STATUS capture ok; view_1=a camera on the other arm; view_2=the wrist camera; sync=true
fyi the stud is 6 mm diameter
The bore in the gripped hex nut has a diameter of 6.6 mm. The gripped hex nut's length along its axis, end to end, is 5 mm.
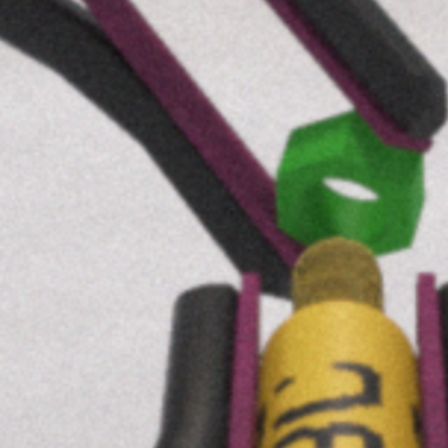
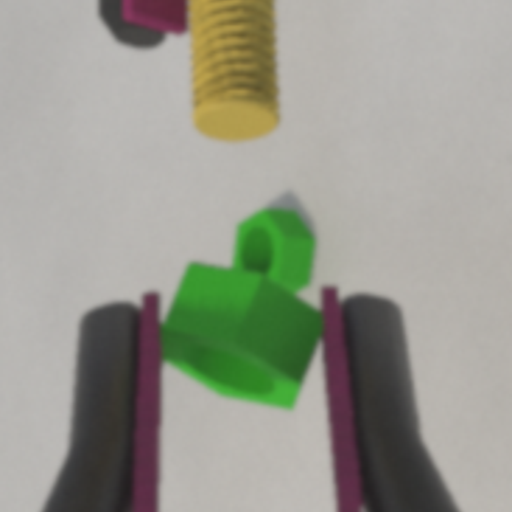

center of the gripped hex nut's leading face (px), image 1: (342, 214)
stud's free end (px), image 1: (338, 276)
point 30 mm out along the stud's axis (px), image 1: (336, 96)
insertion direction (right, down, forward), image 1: [0.02, 0.44, -0.90]
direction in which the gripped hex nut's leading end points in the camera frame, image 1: [-0.21, 0.69, -0.69]
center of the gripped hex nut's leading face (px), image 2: (256, 301)
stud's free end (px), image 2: (236, 124)
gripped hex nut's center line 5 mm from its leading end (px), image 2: (228, 368)
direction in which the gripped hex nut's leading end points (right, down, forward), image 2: [0.35, -0.87, 0.34]
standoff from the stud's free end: 12.2 mm
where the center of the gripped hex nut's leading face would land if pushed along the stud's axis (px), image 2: (249, 130)
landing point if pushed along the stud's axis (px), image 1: (343, 294)
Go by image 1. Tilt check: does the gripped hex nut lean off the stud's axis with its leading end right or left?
left
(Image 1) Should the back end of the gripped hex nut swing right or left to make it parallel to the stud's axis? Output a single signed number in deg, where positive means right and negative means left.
-13
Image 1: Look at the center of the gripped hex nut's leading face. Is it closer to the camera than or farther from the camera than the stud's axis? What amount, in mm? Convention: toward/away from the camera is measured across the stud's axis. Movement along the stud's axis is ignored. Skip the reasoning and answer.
farther, 1.3 mm
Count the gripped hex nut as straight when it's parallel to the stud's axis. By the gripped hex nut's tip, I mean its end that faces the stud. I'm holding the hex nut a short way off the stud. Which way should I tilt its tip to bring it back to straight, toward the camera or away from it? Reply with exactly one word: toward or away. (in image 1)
toward
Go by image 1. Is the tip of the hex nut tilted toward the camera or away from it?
away
